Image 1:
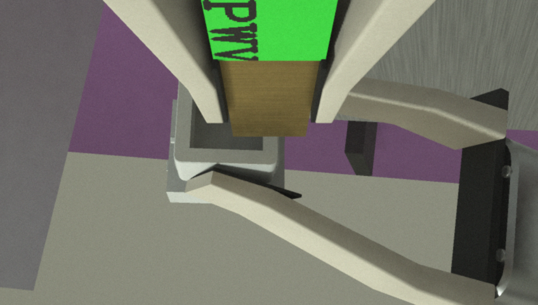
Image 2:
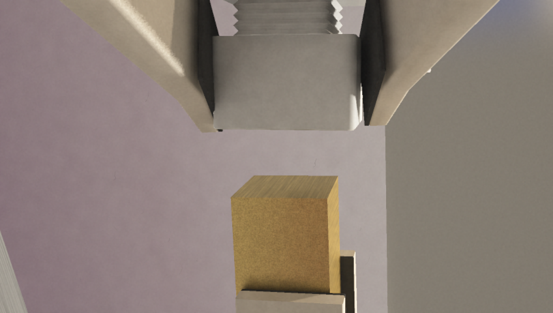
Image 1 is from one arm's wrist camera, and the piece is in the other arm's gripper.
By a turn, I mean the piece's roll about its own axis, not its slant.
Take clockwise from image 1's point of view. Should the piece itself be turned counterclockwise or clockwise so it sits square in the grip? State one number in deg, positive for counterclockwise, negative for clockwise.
-10
